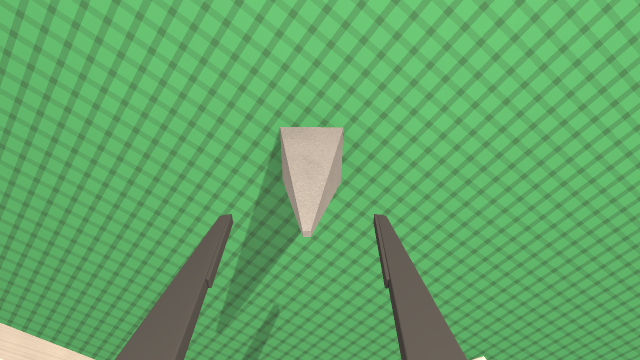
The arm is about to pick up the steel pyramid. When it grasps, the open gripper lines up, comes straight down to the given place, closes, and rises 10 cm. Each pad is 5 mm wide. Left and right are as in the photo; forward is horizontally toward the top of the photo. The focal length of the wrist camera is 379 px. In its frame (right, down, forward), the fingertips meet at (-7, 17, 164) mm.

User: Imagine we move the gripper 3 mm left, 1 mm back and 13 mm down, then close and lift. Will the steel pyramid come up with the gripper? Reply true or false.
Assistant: true

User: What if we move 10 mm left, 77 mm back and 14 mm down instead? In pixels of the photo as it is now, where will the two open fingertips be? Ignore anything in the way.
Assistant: (236, 310) and (343, 311)

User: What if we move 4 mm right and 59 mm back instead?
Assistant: (253, 310) and (372, 310)

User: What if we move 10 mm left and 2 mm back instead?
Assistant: (210, 221) and (350, 221)

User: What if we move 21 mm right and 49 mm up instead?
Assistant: (264, 310) and (454, 311)

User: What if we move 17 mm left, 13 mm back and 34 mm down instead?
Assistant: (217, 198) and (332, 197)

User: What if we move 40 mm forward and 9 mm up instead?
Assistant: (214, 143) and (384, 143)

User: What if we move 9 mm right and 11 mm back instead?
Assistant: (254, 238) and (390, 238)

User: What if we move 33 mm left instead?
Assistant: (156, 217) and (296, 217)
